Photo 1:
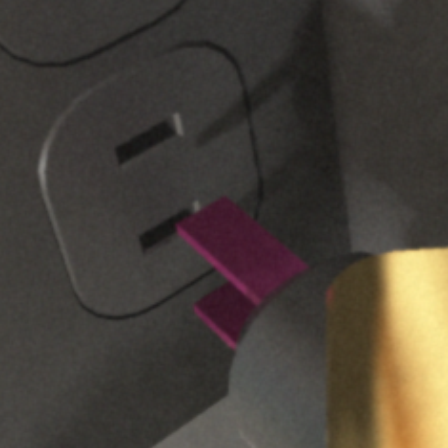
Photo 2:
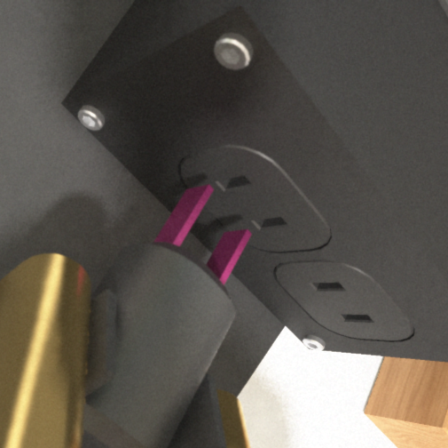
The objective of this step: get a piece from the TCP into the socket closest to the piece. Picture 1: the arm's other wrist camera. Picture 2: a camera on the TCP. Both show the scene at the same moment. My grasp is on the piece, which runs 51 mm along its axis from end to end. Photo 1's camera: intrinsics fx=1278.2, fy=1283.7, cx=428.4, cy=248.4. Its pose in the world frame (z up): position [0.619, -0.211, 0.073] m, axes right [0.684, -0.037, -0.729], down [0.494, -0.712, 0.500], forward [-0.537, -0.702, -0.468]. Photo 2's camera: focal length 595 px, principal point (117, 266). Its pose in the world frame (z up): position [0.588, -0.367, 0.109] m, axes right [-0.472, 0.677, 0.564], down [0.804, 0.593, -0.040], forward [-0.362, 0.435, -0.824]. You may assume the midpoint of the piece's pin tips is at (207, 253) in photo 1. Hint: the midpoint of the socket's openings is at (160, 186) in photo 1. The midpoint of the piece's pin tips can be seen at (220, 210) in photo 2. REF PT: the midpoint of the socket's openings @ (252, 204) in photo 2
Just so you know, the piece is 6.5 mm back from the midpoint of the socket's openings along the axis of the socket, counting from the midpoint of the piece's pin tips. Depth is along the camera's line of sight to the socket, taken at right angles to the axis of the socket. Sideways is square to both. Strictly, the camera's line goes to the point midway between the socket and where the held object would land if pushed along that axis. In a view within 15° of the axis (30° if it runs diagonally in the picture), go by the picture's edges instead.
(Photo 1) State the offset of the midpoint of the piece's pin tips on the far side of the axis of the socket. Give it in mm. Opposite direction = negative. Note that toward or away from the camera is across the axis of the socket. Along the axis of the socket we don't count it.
5.6
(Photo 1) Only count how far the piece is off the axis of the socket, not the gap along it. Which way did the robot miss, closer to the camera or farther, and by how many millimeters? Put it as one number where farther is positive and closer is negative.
+5.6 mm
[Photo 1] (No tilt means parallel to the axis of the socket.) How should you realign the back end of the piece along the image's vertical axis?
Tilt it up
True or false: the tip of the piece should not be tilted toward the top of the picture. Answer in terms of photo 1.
True
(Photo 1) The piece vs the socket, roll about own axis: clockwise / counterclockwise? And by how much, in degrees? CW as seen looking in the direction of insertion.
0°
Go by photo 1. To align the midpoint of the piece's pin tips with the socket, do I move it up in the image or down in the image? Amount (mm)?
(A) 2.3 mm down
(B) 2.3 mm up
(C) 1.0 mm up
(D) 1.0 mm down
B
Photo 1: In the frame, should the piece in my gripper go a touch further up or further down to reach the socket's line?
up
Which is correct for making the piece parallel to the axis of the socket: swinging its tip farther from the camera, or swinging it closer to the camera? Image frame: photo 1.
Farther
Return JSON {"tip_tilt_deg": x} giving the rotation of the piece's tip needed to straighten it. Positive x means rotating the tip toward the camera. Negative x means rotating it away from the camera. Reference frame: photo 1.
{"tip_tilt_deg": -2}
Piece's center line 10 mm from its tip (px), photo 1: (263, 304)
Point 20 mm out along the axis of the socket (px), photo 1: (273, 279)
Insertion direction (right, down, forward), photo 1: [-0.68, -0.49, 0.54]
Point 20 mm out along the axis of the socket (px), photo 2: (211, 284)
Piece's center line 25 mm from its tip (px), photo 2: (159, 313)
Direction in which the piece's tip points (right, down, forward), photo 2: [0.50, -0.77, 0.39]
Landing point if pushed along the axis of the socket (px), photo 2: (233, 185)
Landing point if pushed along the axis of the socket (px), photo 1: (173, 224)
